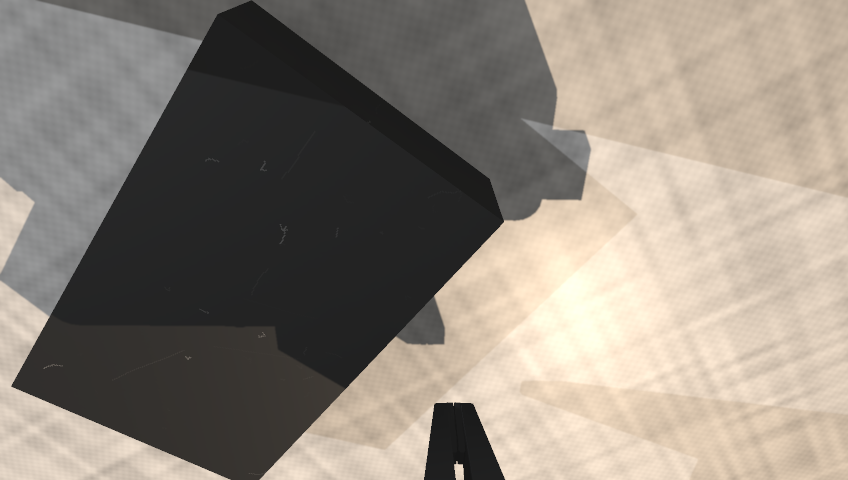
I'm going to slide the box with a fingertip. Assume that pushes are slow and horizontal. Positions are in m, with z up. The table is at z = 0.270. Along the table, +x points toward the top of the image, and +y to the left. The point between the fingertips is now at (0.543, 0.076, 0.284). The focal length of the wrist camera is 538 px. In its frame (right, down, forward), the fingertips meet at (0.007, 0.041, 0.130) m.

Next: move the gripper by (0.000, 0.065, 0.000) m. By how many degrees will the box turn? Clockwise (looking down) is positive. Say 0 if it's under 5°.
27
